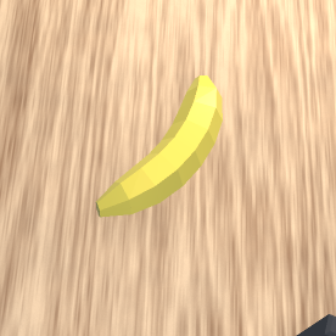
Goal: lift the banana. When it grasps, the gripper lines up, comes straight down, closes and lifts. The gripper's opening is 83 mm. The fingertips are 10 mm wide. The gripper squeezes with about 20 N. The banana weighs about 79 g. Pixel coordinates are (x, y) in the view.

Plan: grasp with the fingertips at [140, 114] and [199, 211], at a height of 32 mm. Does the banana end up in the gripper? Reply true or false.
false
